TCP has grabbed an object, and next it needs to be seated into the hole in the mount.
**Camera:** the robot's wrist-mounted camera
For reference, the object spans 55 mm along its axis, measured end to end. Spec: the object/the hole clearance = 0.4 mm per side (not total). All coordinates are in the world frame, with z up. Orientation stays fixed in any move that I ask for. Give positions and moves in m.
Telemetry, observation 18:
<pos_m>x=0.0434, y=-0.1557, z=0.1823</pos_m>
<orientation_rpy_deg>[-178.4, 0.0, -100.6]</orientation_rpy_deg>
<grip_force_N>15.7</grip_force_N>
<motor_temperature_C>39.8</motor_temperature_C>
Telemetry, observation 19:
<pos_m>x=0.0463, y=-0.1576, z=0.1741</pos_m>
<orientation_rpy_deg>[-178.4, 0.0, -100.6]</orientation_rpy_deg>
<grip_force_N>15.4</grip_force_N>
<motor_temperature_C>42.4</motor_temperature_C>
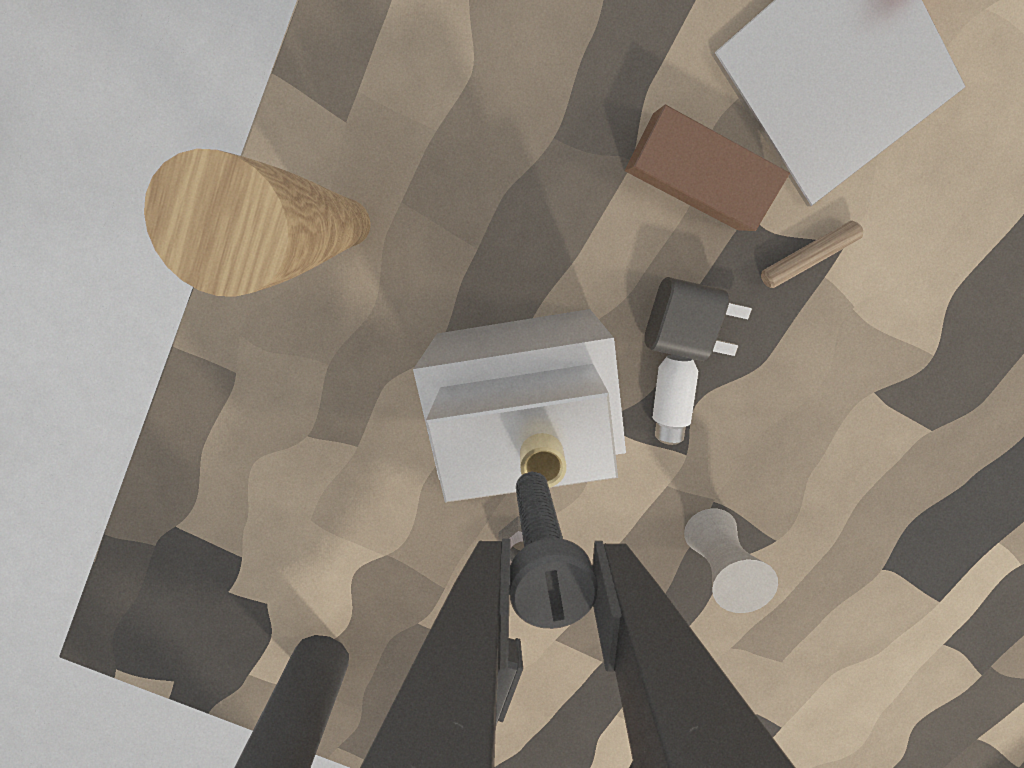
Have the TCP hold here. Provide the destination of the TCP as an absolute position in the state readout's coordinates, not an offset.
x=0.0463, y=-0.1576, z=0.1741
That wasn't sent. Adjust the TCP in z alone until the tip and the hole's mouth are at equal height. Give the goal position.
x=0.0463, y=-0.1576, z=0.1676
